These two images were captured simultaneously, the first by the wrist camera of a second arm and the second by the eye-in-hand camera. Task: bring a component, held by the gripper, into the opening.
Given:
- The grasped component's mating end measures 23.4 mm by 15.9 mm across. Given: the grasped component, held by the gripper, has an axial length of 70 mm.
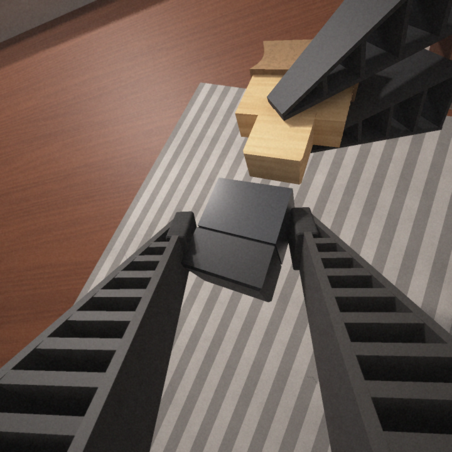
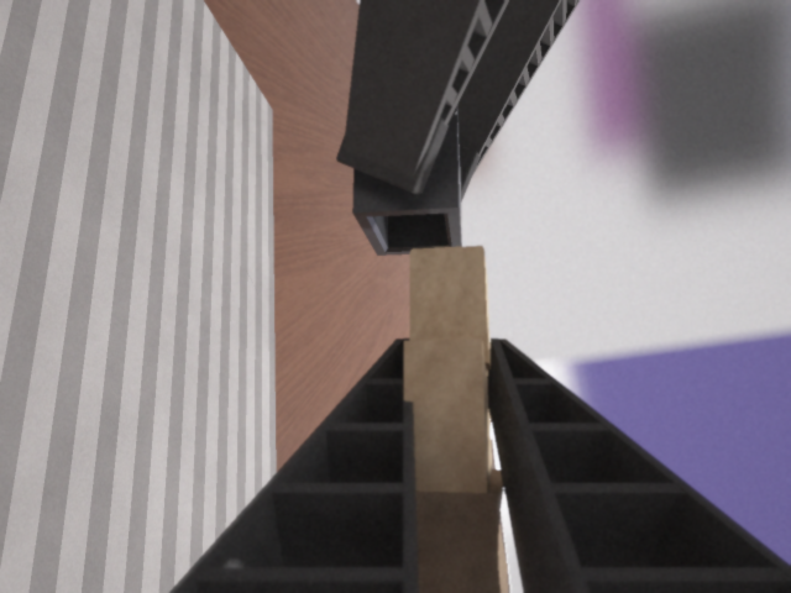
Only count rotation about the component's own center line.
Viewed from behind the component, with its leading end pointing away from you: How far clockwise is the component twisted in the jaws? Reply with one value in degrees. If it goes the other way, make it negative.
-10

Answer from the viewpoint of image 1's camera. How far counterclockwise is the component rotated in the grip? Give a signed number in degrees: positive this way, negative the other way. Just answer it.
-10

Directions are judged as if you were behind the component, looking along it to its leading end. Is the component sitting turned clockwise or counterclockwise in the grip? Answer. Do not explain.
Counterclockwise

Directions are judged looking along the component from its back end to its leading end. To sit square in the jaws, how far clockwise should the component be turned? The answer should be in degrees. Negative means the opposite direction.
10
